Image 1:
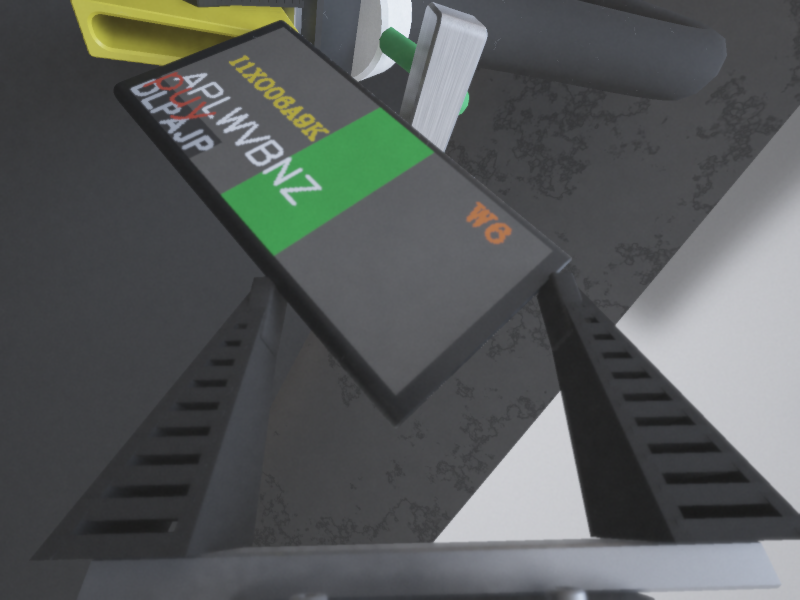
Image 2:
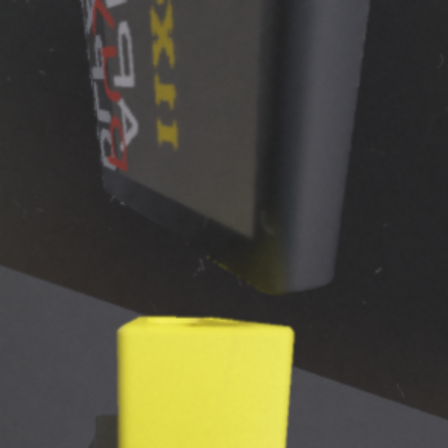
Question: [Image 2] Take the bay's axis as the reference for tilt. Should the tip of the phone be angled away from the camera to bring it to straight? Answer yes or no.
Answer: no
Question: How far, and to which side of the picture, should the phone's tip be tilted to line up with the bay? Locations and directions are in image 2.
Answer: 3° to the left
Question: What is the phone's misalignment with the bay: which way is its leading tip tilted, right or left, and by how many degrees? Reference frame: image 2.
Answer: Right, 3 degrees
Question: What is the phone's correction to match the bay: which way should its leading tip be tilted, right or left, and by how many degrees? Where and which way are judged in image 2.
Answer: Left, 3 degrees
